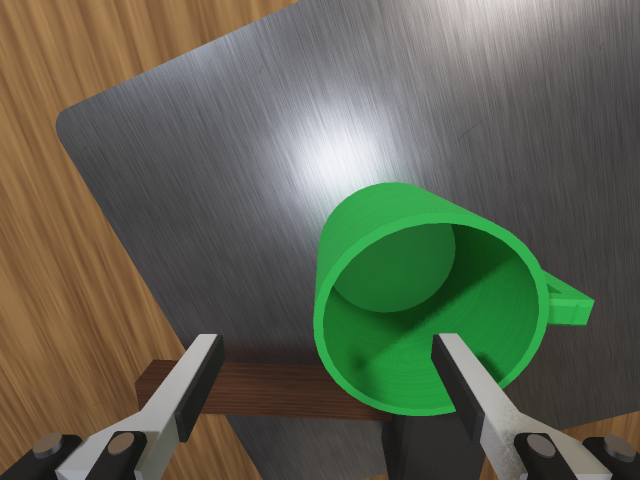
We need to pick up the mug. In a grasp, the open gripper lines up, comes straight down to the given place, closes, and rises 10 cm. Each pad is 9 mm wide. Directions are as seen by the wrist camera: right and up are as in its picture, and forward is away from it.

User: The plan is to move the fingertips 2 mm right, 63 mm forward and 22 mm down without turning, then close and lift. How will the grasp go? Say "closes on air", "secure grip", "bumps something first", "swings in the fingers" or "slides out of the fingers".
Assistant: bumps something first

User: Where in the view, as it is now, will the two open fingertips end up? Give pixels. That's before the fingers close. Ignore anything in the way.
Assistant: (265, 346) and (393, 346)

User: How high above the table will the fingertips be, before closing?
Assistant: 35 mm

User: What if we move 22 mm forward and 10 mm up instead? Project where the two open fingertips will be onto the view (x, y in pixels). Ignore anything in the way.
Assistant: (241, 304) and (411, 303)
